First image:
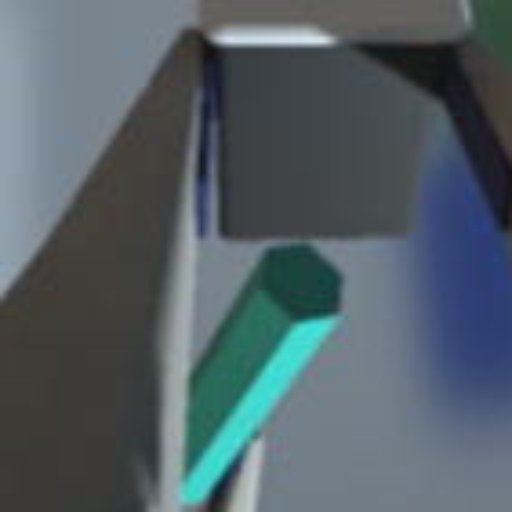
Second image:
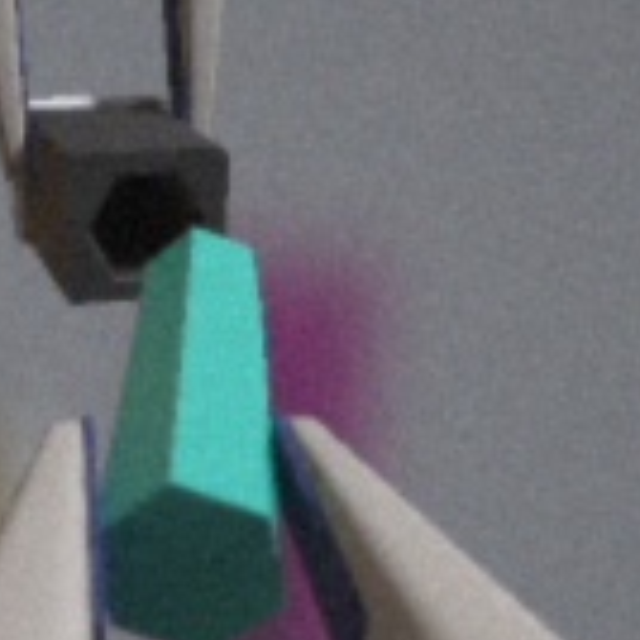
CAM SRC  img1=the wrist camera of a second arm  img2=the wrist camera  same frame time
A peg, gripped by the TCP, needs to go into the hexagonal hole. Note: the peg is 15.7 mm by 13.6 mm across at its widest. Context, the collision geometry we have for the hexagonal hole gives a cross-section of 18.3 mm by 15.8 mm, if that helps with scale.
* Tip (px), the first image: (302, 281)
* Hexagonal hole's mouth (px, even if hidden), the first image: (311, 169)
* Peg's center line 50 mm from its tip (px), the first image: (205, 424)
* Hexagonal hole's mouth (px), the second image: (146, 226)
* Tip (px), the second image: (203, 284)
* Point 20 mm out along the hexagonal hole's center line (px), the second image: (186, 266)
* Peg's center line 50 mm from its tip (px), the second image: (194, 454)
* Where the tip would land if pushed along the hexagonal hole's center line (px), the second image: (146, 227)
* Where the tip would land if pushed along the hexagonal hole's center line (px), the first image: (311, 169)

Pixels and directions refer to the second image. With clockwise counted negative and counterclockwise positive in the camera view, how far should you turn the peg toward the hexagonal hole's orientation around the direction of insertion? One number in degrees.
+19°

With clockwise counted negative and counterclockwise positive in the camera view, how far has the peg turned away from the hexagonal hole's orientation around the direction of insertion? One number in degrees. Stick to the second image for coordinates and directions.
-19°

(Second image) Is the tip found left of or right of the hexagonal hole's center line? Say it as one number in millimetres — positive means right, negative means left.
-0.1

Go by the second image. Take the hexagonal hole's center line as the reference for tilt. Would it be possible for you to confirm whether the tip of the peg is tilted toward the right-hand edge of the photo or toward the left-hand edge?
It is tilted toward the right-hand edge.

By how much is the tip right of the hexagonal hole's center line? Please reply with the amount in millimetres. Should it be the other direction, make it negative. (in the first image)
-0.1

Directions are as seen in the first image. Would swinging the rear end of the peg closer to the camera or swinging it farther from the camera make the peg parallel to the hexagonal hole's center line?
Farther

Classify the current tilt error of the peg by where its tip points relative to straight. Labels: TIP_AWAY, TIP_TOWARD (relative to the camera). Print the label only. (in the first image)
TIP_AWAY
